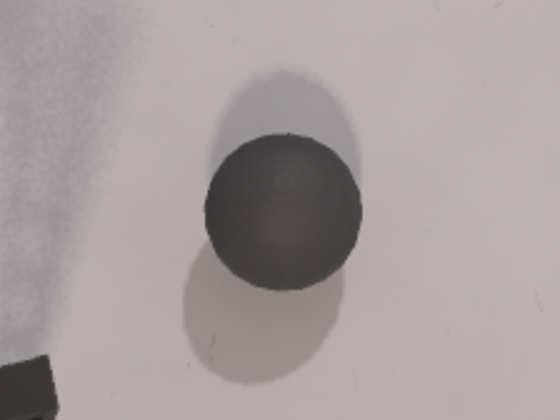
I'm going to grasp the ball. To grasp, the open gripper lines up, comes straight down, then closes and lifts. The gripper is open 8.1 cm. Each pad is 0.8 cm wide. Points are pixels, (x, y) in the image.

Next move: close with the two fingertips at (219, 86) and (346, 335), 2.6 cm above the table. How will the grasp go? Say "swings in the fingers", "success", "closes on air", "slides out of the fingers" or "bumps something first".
success
